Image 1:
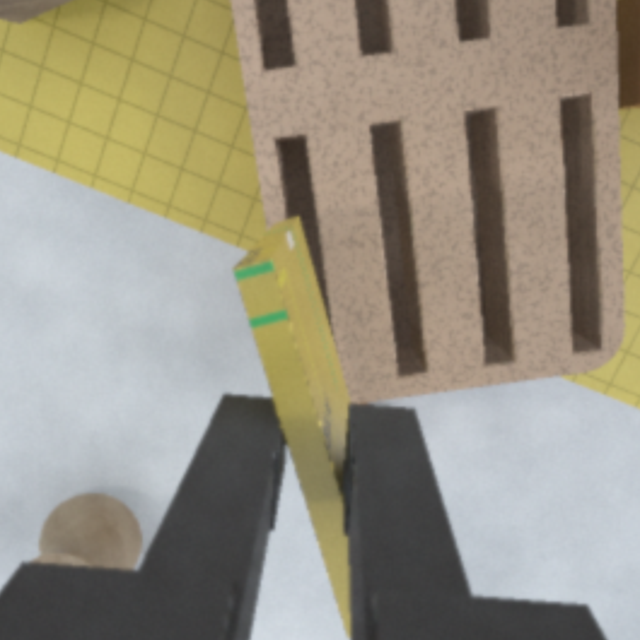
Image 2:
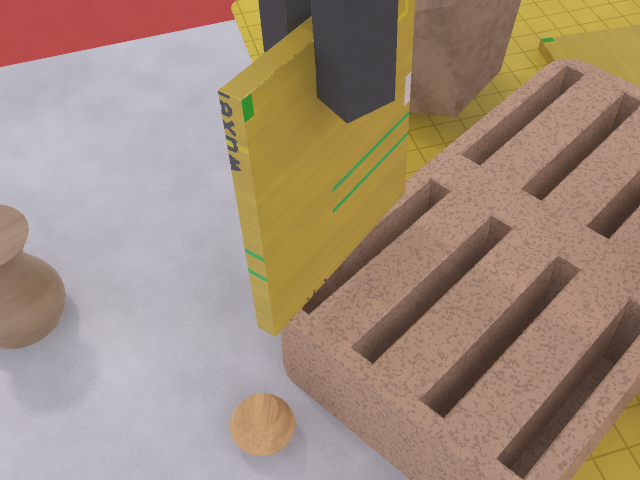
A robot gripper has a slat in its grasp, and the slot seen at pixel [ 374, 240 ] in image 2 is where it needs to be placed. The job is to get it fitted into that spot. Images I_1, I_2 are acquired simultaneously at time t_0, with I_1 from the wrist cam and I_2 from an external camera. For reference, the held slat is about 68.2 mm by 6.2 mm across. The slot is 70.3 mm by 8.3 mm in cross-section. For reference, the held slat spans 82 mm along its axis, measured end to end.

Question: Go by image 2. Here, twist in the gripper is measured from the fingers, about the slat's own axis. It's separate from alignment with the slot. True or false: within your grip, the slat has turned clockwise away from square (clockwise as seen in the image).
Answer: False
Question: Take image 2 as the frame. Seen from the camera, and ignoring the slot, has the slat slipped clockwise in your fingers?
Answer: No
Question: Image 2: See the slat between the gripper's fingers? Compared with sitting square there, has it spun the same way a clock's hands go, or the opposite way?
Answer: It has spun the opposite way to a clock's hands, by 20°.
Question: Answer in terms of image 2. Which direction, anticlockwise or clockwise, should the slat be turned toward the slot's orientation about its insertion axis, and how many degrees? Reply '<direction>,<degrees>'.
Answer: clockwise,8
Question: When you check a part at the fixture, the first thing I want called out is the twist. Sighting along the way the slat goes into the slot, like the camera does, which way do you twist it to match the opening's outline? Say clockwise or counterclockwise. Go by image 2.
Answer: clockwise
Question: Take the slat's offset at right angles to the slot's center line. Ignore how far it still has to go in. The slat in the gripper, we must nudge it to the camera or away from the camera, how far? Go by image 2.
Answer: Away from the camera, 15.4 mm.
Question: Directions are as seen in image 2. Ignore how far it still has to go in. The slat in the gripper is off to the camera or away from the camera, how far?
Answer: To the camera, 15.4 mm.
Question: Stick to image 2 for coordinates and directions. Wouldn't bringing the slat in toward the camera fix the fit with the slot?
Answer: No
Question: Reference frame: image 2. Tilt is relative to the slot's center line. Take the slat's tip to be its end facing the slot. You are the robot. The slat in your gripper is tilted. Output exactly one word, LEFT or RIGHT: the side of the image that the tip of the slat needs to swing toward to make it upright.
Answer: LEFT
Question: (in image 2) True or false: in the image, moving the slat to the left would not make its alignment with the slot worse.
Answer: False
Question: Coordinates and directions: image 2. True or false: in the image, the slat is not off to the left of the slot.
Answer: False
